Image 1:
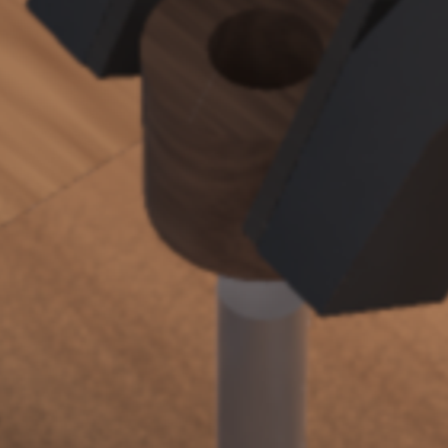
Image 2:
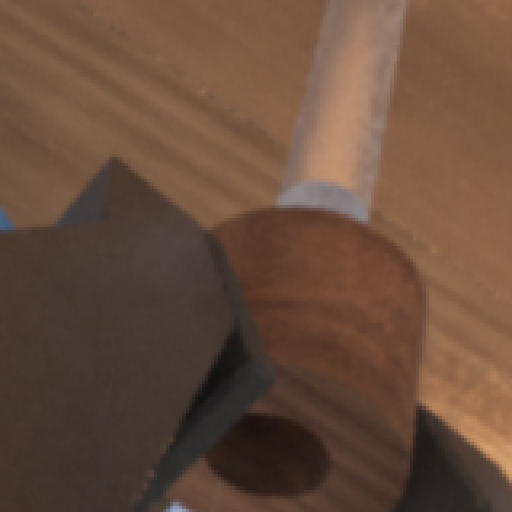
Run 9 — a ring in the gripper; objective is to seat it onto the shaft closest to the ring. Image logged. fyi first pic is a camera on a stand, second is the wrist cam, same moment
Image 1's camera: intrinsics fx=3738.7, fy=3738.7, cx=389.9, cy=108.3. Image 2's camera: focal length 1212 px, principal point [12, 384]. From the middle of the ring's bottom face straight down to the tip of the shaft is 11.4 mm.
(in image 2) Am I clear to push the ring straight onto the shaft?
Yes. It's lined up and straight, so push it straight on.
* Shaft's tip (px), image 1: [263, 284]
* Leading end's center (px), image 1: [263, 194]
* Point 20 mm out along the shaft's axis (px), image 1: [266, 126]
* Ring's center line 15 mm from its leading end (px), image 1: [265, 71]
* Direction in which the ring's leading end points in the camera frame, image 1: [-0.03, 0.70, 0.72]
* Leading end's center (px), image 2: [300, 301]
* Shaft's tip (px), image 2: [320, 218]
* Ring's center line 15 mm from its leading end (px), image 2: [270, 431]
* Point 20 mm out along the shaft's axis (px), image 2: [286, 373]
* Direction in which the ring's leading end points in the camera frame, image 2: [0.30, -0.71, 0.64]
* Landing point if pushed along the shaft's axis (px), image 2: [318, 217]
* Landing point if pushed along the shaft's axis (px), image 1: [261, 283]
